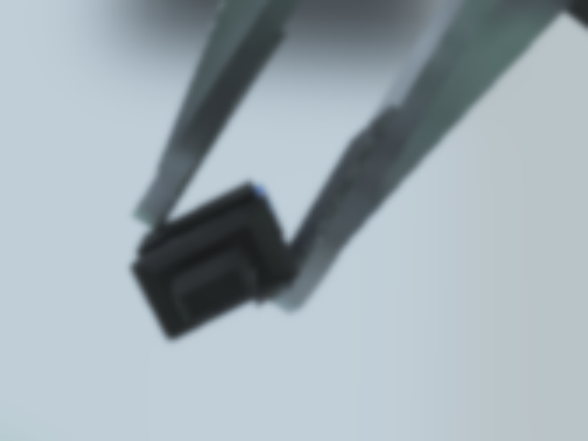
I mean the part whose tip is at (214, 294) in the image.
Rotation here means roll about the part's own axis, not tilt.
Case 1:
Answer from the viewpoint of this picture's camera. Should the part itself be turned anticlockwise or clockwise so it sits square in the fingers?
Anticlockwise
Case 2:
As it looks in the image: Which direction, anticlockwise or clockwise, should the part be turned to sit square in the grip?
Anticlockwise
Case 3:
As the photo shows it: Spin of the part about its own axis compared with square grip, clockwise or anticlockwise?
Clockwise
